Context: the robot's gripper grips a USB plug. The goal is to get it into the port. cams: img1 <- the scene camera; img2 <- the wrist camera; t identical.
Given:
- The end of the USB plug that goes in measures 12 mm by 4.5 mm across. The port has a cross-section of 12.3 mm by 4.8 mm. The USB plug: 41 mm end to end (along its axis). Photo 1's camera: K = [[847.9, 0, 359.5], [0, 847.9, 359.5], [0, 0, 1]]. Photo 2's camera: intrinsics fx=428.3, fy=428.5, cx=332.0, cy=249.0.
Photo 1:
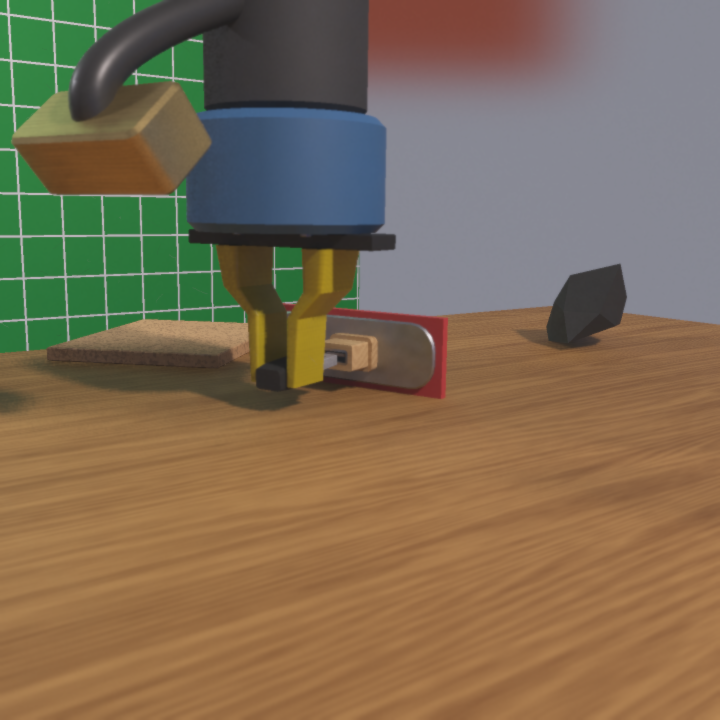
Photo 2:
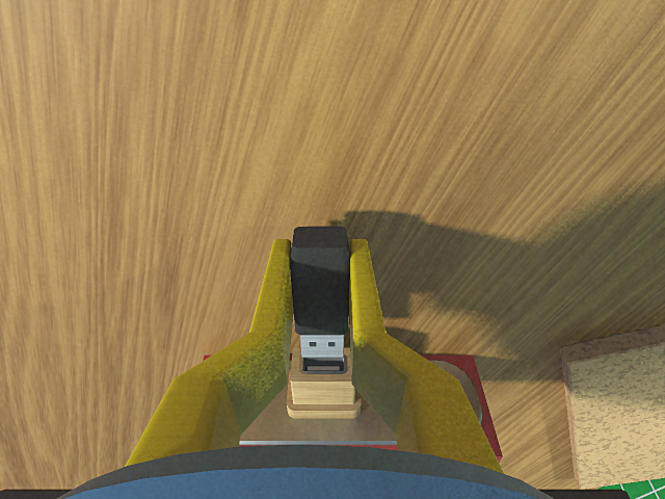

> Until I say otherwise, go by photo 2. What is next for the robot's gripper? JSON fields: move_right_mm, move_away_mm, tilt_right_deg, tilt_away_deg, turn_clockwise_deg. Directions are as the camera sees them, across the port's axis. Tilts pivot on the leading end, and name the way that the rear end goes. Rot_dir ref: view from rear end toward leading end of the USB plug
{"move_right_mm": 0.1, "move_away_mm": 0.1, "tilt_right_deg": 0, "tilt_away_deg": -4, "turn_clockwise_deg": 0}
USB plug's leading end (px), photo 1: [325, 358]
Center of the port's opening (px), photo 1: [334, 356]
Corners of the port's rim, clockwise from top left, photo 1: [322, 349], [345, 352], [345, 363], [322, 360]
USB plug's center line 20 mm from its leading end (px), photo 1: [298, 368]
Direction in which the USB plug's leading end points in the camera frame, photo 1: [0.54, -0.21, 0.81]
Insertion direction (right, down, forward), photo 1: [0.54, -0.14, 0.83]
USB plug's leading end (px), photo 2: [322, 351]
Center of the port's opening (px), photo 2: [323, 364]
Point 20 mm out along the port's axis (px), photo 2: [322, 321]
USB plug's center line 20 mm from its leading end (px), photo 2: [321, 301]
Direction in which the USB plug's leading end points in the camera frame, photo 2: [0.00, 0.80, 0.60]
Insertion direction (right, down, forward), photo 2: [0.00, 0.75, 0.66]
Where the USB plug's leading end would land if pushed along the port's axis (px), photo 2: [323, 364]
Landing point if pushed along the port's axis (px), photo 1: [334, 356]
